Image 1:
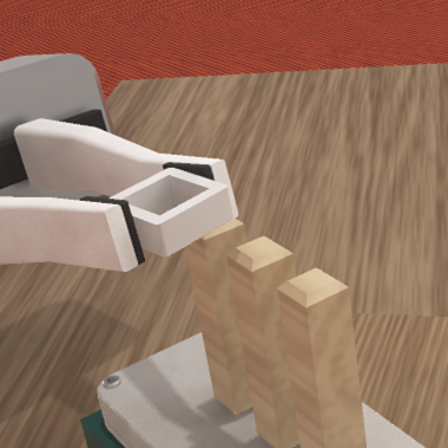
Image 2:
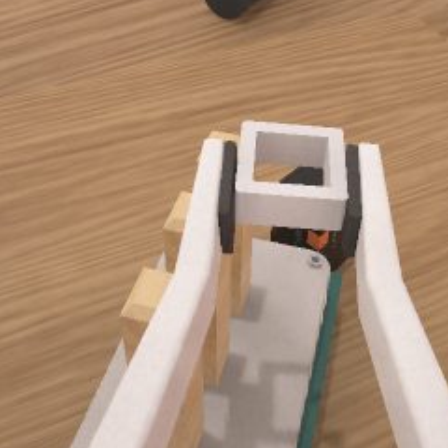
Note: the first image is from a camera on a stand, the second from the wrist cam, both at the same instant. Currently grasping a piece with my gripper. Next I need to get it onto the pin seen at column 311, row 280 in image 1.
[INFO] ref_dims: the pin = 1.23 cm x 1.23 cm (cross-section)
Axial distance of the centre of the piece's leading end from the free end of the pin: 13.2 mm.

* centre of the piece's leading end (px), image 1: (172, 226)
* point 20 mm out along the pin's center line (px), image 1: (301, 205)
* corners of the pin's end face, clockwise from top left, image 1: (287, 281), (315, 267), (336, 280), (307, 293)
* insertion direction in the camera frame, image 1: [0.05, 0.89, 0.46]
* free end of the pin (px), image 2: (227, 144)
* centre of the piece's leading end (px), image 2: (288, 189)
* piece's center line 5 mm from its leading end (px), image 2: (290, 171)
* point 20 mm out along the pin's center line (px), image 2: (227, 78)
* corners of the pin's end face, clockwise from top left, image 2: (216, 131), (247, 136), (238, 157), (206, 151)
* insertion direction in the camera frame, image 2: [-0.06, 0.80, 0.59]
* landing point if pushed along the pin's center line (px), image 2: (284, 234)
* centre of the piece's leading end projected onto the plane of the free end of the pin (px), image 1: (181, 274)
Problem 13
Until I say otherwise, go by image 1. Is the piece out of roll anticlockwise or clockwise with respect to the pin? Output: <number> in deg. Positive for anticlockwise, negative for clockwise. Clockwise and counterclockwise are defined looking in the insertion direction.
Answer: 11
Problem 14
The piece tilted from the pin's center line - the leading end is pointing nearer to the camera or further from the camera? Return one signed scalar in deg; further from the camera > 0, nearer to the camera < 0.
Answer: 1
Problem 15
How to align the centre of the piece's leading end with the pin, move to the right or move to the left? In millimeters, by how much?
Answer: right, 30 mm
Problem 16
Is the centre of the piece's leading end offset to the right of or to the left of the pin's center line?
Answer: left
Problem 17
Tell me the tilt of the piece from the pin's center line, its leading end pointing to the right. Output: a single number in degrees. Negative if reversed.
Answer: 2
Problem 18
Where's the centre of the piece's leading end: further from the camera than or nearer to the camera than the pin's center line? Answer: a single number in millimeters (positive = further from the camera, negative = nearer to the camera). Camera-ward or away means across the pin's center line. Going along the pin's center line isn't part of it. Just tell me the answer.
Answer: 14
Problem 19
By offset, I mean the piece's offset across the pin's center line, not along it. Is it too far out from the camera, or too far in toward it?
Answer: Too far out from the camera, 14 mm.
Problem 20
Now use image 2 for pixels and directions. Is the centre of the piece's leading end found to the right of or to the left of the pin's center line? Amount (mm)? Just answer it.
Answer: right, 14 mm
